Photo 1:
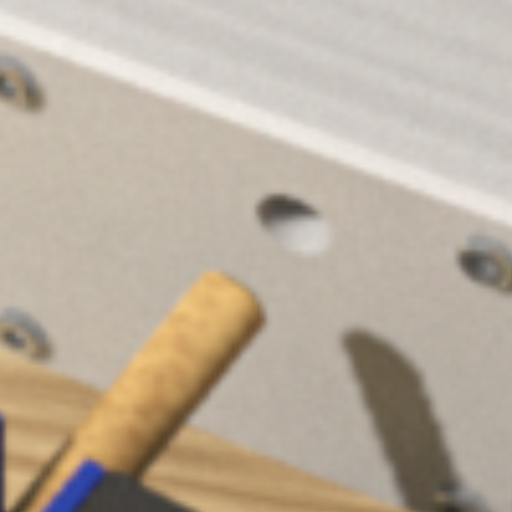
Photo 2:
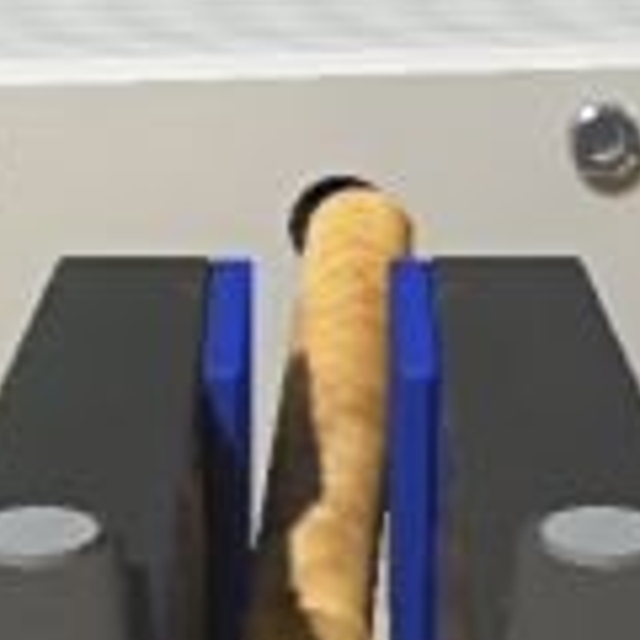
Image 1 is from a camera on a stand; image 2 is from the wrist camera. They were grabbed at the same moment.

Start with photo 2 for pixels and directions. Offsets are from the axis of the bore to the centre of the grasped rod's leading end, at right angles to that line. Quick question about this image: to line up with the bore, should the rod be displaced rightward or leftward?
It should be displaced leftward.

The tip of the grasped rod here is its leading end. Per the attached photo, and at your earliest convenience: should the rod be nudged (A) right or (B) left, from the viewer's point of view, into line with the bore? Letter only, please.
B

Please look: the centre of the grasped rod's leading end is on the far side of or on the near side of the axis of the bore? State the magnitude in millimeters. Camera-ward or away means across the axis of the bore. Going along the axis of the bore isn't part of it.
2.9 mm to the near side

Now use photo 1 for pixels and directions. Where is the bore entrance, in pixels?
(293, 224)

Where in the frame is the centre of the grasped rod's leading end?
(237, 294)

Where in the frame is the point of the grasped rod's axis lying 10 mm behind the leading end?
(159, 391)

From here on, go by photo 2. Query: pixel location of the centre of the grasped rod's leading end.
(361, 231)

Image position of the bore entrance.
(340, 224)

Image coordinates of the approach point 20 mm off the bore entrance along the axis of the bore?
(381, 338)

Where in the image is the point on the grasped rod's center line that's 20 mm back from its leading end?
(336, 411)

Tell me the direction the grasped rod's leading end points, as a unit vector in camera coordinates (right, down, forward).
[0.08, -0.51, 0.85]

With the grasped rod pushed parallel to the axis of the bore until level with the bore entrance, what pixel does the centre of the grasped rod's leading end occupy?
(340, 177)

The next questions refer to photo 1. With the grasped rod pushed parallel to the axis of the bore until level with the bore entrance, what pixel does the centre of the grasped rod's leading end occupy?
(295, 199)

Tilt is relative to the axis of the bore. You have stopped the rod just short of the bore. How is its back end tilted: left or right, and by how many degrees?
Left, 7°
